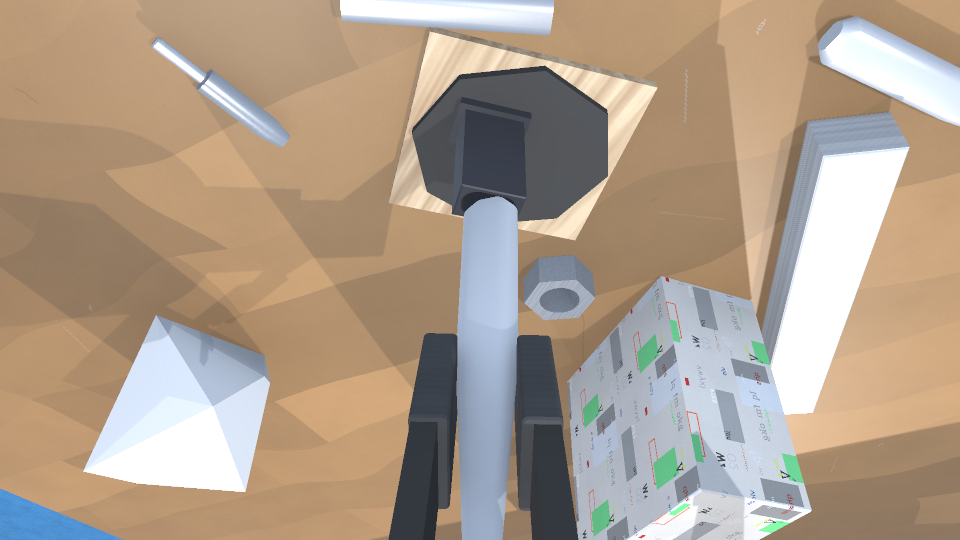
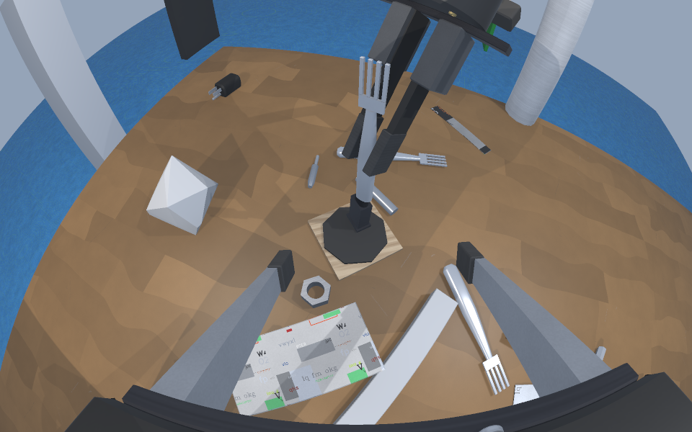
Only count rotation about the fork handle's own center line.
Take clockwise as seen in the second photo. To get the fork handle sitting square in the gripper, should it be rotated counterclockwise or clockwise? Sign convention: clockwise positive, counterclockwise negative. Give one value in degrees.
18
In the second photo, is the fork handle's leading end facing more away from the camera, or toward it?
Away
